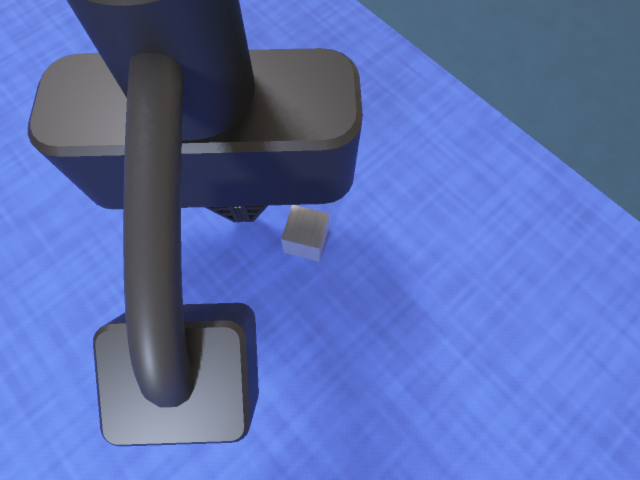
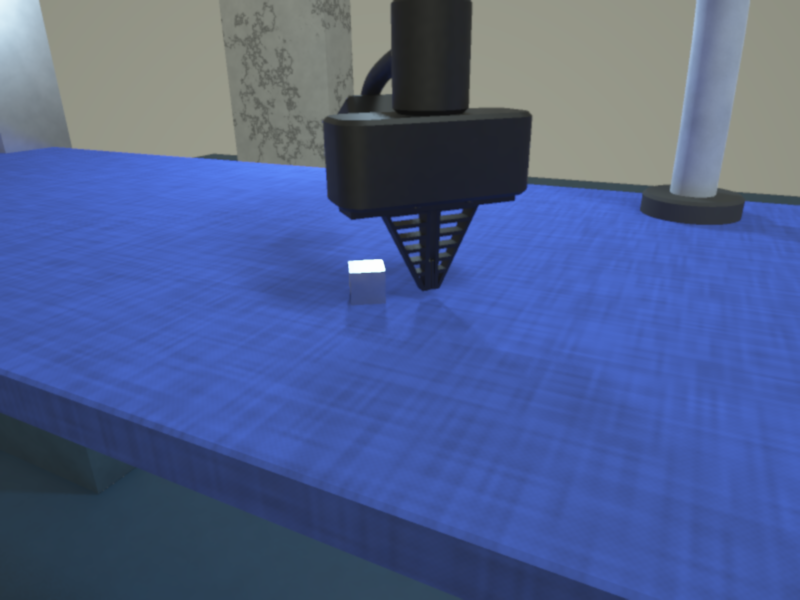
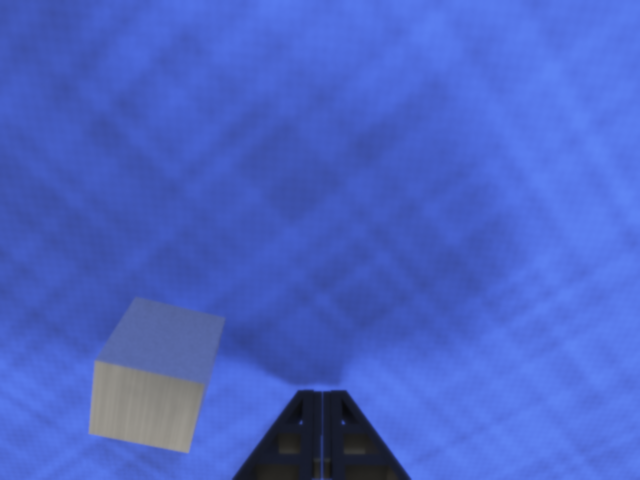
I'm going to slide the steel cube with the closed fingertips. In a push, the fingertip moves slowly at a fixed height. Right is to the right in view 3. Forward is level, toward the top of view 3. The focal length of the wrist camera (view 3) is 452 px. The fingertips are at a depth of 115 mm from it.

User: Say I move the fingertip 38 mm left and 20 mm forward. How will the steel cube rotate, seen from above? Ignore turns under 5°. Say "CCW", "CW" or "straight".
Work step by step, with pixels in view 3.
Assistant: The push goes from [322, 399] to [161, 337].
In view 3, it goes mostly left.
The center of mass is at [161, 372]. Projected to the push's height, it's at [168, 356].
The push's line passes above the center of mass.
Pushing left, above the center of mass, turns it counterclockwise.
Answer: CCW
